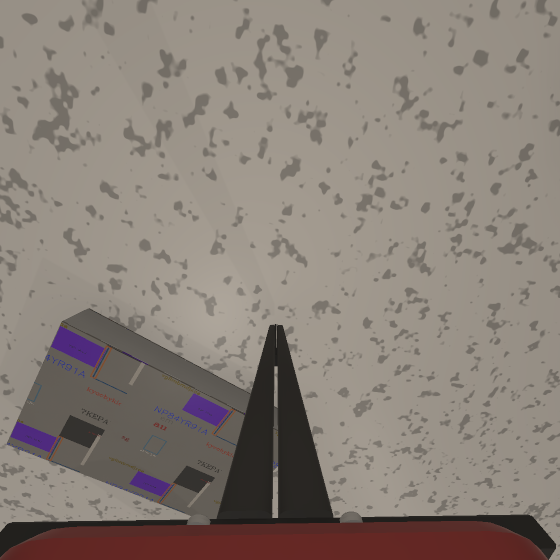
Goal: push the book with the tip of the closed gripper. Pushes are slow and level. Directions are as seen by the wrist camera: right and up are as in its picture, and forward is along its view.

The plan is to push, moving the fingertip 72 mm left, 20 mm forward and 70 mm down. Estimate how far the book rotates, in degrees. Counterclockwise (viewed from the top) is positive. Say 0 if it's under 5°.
0
